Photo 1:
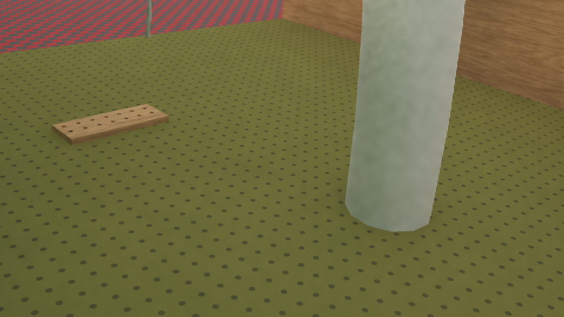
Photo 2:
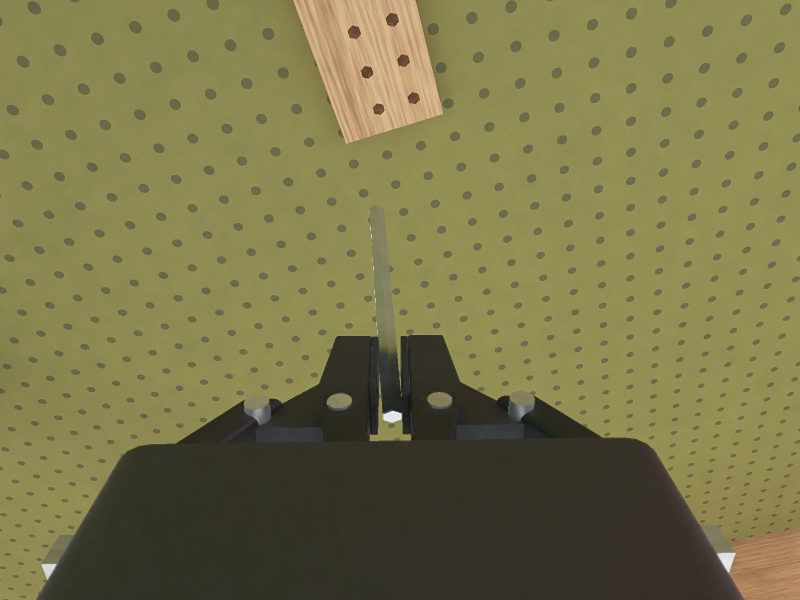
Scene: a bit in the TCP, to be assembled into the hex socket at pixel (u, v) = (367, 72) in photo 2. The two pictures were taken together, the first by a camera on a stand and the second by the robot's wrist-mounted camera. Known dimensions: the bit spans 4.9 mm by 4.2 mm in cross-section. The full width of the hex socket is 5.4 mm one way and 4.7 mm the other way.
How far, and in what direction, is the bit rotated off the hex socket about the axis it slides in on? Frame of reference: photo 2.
16 degrees clockwise
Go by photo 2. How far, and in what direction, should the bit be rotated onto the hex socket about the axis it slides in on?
16 degrees counterclockwise
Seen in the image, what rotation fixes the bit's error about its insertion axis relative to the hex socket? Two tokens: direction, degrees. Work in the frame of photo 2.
anticlockwise 16
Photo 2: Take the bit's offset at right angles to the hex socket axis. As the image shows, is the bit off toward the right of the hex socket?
No
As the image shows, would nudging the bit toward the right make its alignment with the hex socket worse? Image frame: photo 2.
No
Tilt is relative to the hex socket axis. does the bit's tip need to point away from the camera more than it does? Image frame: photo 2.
yes
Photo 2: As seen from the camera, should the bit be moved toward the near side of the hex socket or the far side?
near
